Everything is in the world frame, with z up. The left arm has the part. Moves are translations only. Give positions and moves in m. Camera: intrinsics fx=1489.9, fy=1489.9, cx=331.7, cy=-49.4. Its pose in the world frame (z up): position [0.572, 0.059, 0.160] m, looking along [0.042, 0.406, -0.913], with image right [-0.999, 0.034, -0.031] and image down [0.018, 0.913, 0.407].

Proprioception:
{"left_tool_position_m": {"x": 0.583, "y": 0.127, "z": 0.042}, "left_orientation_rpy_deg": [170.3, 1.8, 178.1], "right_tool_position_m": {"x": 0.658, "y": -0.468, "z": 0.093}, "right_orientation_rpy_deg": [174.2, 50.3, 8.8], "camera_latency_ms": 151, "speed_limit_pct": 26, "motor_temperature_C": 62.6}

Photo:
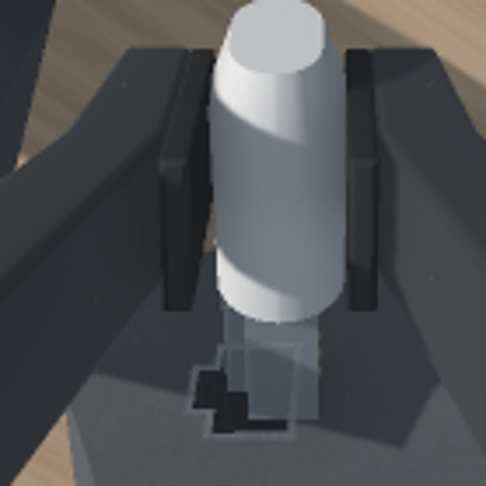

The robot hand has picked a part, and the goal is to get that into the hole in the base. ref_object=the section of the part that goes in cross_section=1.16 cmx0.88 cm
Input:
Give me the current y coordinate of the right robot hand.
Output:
-0.468
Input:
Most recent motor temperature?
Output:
62.6 C
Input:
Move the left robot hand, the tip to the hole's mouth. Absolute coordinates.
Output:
{"x": 0.586, "y": 0.128, "z": 0.043}
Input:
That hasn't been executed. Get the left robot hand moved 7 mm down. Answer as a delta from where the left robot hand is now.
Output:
{"x": 0.000, "y": 0.000, "z": -0.007}
